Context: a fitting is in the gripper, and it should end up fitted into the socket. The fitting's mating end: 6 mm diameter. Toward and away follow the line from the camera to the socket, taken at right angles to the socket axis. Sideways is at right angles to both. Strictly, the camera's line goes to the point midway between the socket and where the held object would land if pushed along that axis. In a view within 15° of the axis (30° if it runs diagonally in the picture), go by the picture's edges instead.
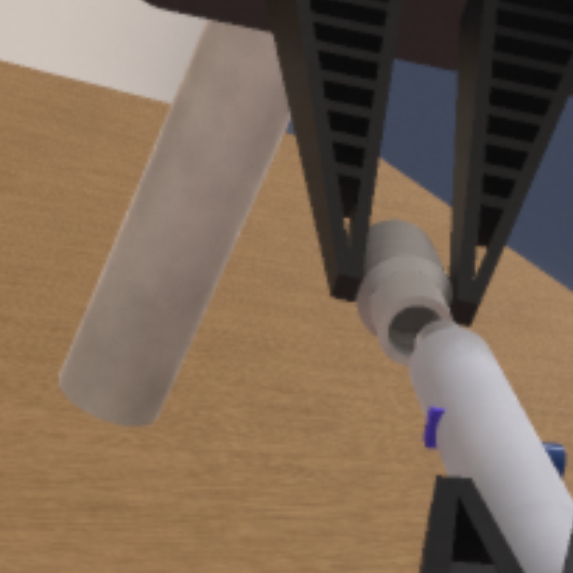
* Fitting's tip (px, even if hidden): (438, 340)
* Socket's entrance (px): (416, 331)
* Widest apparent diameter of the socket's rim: 56 px
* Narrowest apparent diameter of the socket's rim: 51 px
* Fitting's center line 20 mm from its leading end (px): (477, 424)
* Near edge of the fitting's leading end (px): (432, 322)
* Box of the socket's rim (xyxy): [388, 305, 444, 357]
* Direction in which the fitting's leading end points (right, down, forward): [-0.05, -0.29, 0.95]
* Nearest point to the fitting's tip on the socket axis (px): (430, 372)
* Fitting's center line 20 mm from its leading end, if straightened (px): (472, 428)
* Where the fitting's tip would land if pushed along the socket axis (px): (423, 300)

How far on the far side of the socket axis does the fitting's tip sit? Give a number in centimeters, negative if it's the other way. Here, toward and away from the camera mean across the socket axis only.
-0.36

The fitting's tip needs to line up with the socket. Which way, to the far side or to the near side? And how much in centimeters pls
0.36 cm to the far side

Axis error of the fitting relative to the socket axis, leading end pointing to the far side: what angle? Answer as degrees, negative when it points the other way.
1

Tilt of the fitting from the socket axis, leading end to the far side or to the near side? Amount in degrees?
1° to the far side

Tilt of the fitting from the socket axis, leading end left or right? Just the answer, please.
Left
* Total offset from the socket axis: 0.41 cm
